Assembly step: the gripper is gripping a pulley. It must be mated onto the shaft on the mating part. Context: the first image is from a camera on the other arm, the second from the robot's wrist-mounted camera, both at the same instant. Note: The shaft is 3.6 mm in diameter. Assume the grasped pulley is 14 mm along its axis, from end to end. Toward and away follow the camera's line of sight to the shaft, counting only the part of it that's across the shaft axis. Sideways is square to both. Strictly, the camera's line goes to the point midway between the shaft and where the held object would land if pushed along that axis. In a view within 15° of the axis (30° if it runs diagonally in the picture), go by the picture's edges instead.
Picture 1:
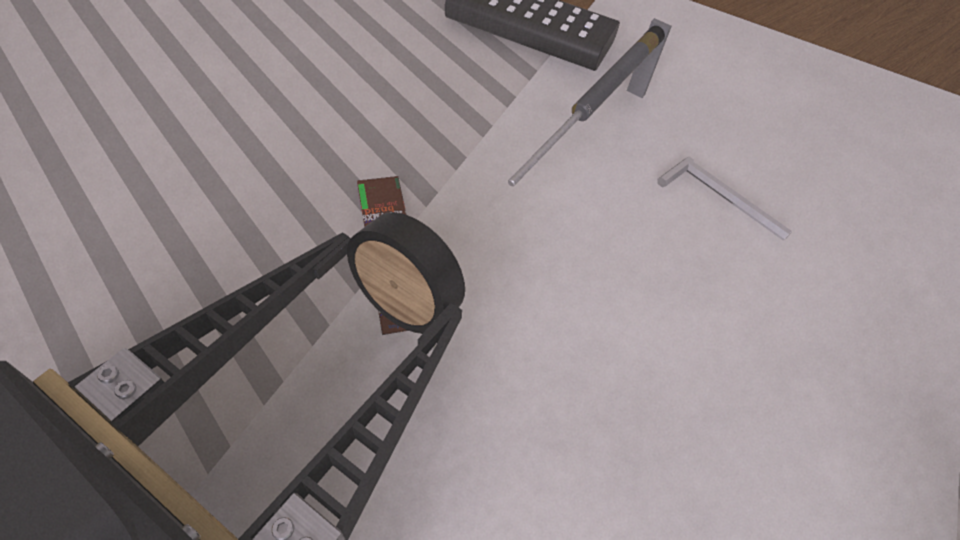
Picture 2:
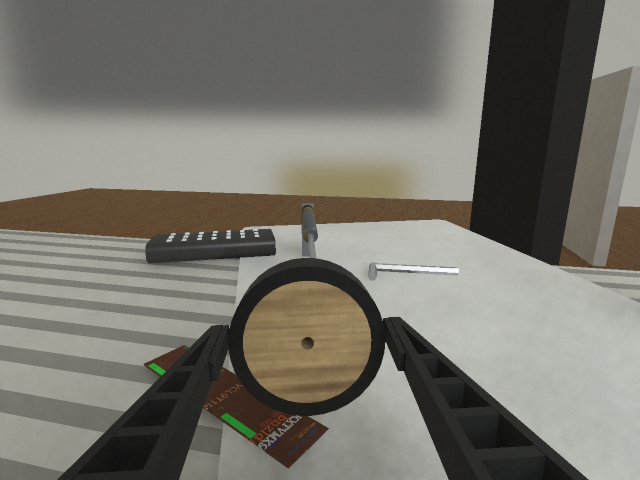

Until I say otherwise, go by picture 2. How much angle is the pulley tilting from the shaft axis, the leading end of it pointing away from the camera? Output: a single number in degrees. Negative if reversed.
7.2
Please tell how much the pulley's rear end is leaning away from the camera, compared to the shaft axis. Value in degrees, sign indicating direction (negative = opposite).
-7.2
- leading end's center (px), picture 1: (417, 263)
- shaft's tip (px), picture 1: (510, 183)
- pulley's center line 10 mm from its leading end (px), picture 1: (400, 278)
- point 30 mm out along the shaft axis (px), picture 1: (468, 226)
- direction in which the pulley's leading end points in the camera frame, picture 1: [0.57, -0.56, 0.61]
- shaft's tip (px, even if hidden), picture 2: (313, 267)
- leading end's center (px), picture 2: (307, 325)
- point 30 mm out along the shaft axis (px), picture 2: (316, 293)
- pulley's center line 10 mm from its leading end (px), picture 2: (307, 338)
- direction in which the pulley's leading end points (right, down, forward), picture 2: [-0.05, -0.14, 0.99]
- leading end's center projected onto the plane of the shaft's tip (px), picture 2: (304, 267)
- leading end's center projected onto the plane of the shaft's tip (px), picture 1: (502, 178)
